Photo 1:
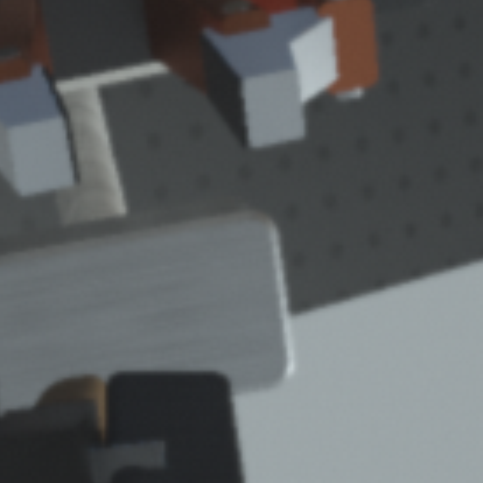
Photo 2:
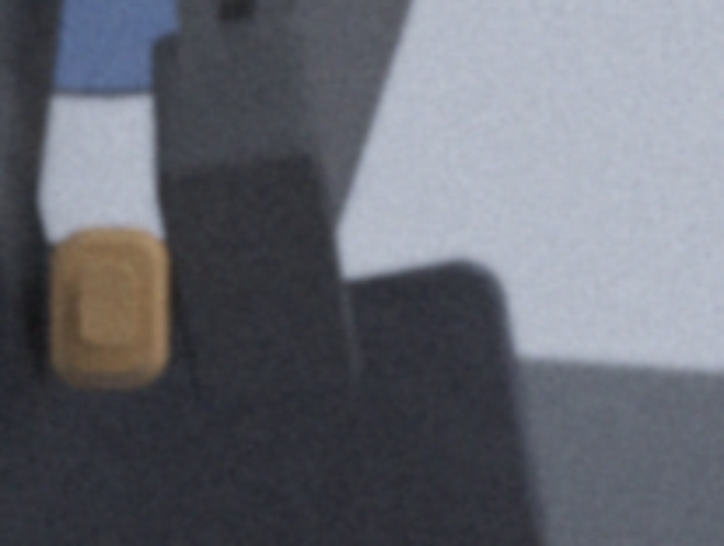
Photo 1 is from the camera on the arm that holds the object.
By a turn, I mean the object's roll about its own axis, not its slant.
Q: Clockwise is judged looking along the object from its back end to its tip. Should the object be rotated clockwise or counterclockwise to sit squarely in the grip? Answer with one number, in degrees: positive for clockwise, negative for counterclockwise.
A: 9
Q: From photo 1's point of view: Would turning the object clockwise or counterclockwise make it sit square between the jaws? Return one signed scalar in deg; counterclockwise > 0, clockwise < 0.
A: -9
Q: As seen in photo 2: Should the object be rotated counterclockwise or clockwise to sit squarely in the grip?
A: Counterclockwise
